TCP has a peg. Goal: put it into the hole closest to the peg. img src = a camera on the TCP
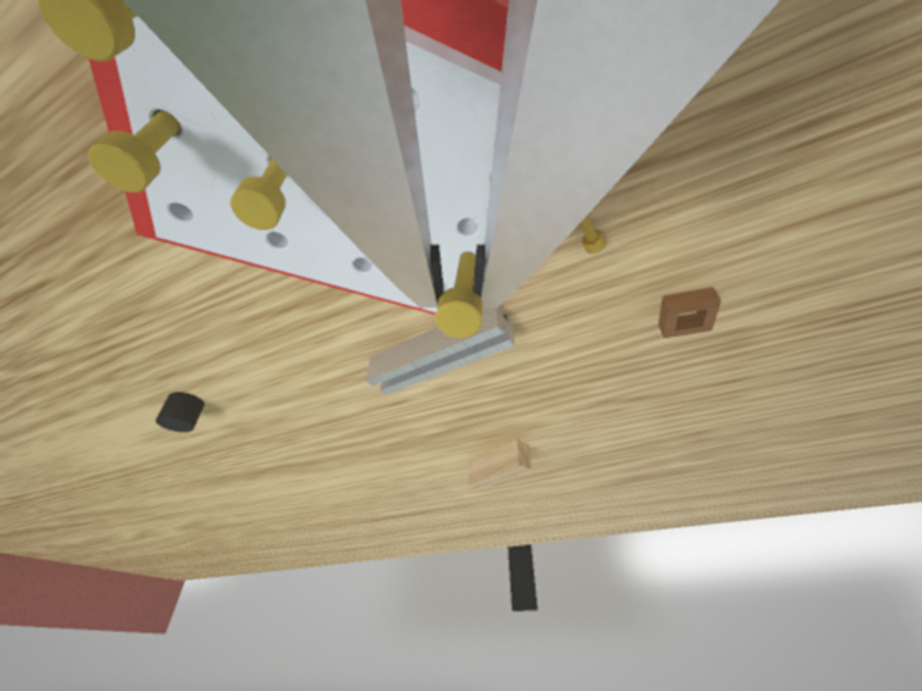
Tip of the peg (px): [468, 258]
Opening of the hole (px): [467, 227]
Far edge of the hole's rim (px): [467, 236]
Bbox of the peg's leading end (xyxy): [459, 250, 476, 266]
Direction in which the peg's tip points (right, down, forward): [0.09, -0.67, 0.74]
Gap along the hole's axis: 18.5 mm
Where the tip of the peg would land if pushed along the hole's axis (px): [467, 224]
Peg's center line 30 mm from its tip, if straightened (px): [469, 329]
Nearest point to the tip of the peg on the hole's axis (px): [468, 262]

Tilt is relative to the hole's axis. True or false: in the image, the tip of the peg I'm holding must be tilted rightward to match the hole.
False

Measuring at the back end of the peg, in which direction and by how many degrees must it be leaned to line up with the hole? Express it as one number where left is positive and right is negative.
-5°

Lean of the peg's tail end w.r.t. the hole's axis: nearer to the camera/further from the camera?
Nearer

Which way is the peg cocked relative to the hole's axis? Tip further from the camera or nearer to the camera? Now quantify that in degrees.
Further, 9 degrees
